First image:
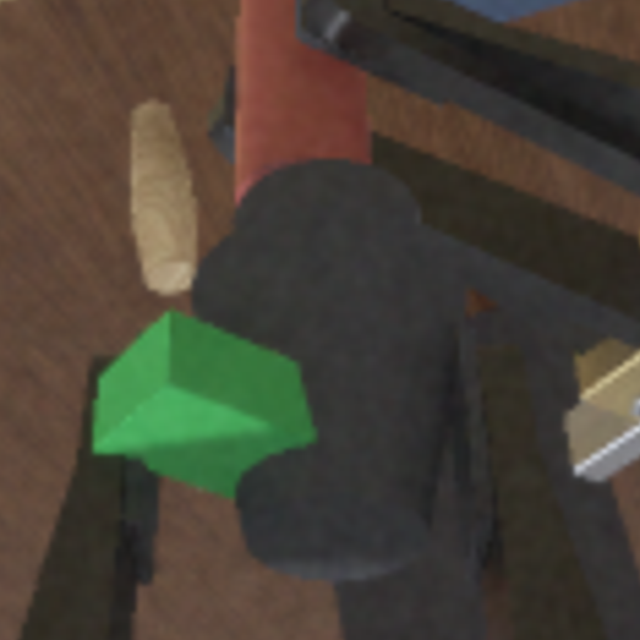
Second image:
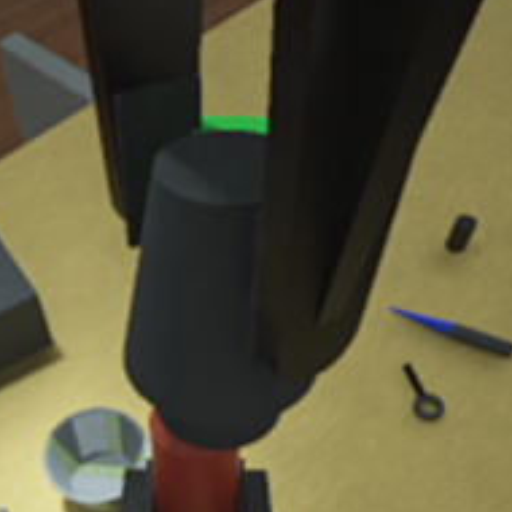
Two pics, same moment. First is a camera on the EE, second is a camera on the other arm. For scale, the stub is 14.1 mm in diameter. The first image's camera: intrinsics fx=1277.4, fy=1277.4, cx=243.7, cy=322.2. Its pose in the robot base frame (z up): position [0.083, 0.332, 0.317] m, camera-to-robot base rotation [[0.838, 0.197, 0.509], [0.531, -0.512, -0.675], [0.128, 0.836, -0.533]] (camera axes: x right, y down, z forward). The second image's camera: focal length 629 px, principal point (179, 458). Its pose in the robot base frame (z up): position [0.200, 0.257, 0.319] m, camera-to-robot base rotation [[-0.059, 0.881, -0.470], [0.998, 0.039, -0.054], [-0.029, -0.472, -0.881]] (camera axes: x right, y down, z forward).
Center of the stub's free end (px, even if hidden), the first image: (303, 220)
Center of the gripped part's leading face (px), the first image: (326, 222)
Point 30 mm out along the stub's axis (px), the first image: (307, 479)
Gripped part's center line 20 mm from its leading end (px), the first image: (331, 392)
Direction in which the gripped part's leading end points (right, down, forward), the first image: [0.02, -0.79, 0.61]
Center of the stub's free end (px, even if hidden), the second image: (195, 411)
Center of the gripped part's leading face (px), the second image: (218, 402)
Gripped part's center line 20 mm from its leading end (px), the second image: (223, 285)
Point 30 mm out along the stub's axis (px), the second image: (196, 225)
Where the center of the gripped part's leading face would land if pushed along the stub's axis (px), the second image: (217, 414)
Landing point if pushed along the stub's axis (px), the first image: (325, 203)
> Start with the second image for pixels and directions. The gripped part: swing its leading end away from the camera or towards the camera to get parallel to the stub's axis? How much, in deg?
0 degrees
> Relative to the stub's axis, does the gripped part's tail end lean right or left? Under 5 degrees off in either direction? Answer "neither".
neither
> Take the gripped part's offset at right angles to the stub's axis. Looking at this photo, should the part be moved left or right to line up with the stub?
It should be moved left.
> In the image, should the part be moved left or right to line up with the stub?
Left
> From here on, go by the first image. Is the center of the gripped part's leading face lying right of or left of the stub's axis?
Right
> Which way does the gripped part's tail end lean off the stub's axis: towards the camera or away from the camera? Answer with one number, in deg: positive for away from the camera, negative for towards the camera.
0
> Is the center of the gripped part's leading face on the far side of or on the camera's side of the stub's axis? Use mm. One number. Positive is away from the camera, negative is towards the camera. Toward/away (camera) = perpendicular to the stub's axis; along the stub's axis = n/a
-2.4
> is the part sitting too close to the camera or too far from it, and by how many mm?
too close to the camera, 2.4 mm
